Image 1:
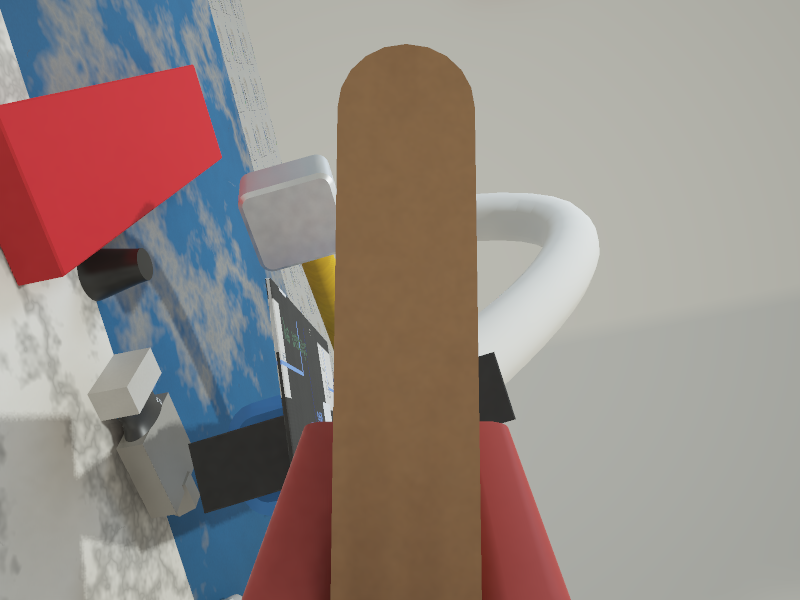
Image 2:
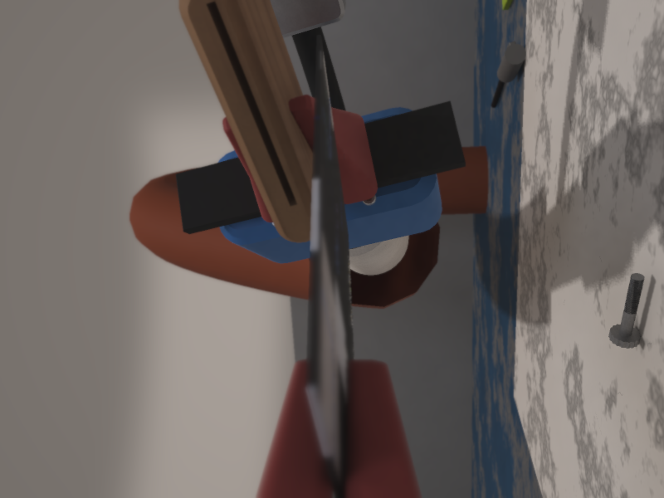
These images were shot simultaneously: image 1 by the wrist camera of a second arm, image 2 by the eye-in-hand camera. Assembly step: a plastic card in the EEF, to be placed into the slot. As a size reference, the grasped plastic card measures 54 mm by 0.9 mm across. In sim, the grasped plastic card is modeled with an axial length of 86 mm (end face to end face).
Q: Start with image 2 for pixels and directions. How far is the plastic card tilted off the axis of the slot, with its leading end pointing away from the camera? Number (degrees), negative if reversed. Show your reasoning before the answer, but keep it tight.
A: If it were straight, the plastic card would be seen about 29° from end-on
It's seen about 32° from end-on
Its rear end leans 32 - 29 = 3° further from the camera, so its leading end points nearer to the camera
Final answer: -3
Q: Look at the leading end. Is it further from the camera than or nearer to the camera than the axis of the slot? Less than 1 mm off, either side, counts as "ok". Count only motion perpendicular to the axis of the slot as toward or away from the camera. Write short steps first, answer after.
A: Leading end at (334, 147), slot at (257, 115)
Gap along the axis ≈ 9.4 mm
Pushed straight in, it lands at (334, 128)
Its miss has a component of 2.6 px further from the camera
Scale that way ≈ 3.7 px/mm
Offset = 2.6 / 3.7 = 0.7 mm
Final answer: ok
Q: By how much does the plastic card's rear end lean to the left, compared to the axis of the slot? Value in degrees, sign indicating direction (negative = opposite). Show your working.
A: Leading end at (334, 147)
50 mm back along its center line: (338, 303)
If it were straight, that would be at (334, 292)
The difference has a component of 6.0 px to the right
At about 5.86 px/mm, that's 6.0 / 5.86 = 1.0 mm
Its rear end leans asin(1.0 / 50) = 1° that way, so its leading end points to the left
Final answer: -1
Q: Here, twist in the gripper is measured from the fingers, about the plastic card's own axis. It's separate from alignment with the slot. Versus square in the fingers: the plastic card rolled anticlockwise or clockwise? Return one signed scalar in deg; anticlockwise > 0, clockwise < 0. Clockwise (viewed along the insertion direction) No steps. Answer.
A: 7
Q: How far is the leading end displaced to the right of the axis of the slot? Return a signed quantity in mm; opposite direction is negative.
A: 19.3
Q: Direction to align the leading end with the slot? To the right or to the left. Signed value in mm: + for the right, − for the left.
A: -19.3
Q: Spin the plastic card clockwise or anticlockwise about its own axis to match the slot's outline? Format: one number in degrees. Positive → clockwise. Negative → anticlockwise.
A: -10
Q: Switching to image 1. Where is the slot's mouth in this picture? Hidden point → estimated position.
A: (395, 383)
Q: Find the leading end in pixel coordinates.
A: (289, 439)
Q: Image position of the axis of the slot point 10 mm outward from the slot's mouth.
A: (396, 385)
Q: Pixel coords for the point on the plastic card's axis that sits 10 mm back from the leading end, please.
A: (298, 439)
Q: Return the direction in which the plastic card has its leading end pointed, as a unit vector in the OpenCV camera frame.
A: [0.00, -0.19, -0.98]
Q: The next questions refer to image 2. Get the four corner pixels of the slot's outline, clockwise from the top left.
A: (206, 5), (215, 2), (297, 203), (289, 205)
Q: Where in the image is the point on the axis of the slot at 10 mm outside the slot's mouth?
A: (252, 135)
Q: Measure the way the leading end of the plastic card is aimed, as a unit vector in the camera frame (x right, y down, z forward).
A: [-0.01, -0.66, 0.75]
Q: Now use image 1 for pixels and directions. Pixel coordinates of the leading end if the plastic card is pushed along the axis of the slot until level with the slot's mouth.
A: (278, 443)
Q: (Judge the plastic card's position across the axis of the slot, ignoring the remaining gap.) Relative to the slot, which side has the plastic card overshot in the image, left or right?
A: Left
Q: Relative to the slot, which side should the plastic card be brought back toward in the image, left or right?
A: Right
